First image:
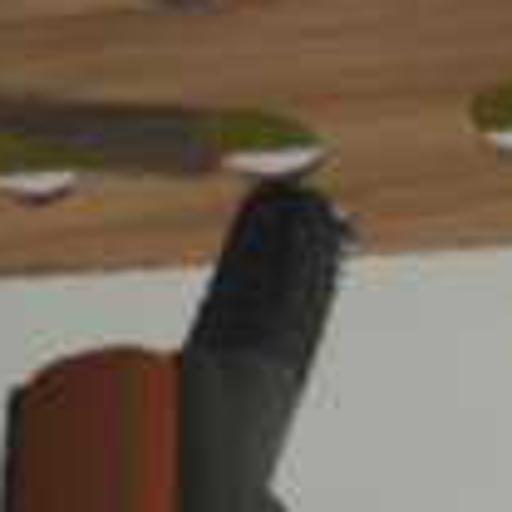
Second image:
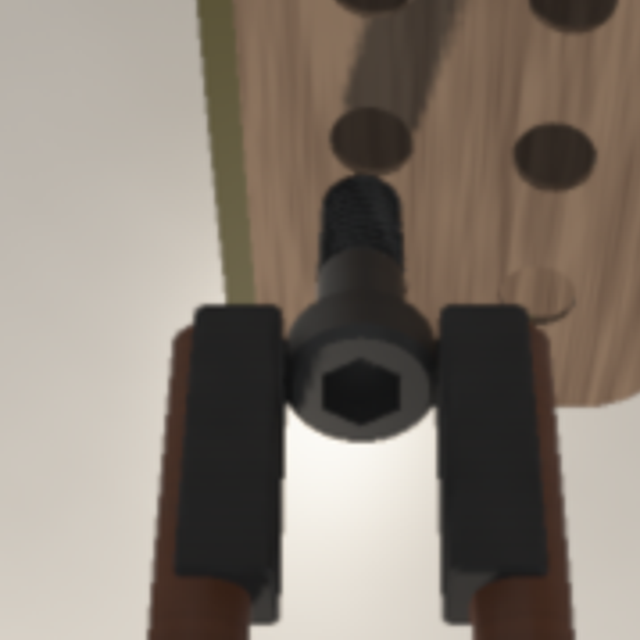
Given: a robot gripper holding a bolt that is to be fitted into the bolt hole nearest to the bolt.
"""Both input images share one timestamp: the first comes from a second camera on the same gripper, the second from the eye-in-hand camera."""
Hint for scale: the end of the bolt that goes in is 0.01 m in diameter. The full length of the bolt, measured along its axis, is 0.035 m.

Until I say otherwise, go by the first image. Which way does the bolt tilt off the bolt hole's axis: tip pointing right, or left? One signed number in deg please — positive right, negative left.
7.9
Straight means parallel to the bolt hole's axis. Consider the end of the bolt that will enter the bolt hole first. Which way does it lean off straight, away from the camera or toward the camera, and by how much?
Away from the camera, 4.7°
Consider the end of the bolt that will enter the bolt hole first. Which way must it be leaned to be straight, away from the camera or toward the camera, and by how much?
Toward the camera, 4.7°
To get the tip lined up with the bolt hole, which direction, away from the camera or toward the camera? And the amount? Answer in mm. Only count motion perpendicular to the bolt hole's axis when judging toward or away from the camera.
away, 2 mm
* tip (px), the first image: (297, 221)
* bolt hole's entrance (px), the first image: (258, 148)
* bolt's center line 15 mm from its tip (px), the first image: (243, 368)
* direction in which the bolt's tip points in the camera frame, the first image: [0.30, -0.82, 0.48]
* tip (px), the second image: (361, 206)
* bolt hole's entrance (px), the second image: (371, 142)
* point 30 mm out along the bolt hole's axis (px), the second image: (335, 302)
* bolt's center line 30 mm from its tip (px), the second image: (361, 363)
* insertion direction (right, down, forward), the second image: [0.13, -0.72, 0.68]
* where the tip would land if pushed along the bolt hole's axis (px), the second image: (368, 171)
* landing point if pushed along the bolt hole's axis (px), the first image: (310, 146)
